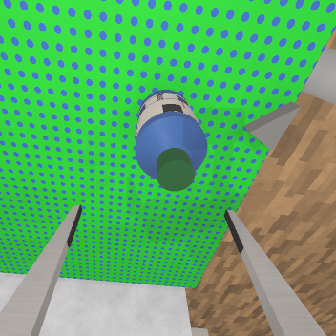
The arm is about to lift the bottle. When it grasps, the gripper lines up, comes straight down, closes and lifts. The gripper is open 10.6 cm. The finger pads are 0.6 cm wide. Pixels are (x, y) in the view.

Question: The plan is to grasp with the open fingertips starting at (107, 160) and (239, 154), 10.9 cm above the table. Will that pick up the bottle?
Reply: Yes.
